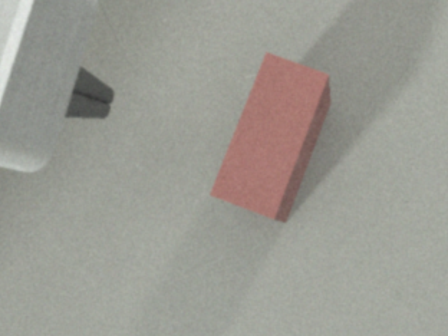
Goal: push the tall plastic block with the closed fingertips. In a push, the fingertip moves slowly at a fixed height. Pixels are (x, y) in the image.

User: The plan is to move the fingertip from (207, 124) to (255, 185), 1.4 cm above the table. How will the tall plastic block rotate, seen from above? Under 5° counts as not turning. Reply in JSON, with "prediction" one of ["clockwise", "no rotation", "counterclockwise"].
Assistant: {"prediction": "counterclockwise"}
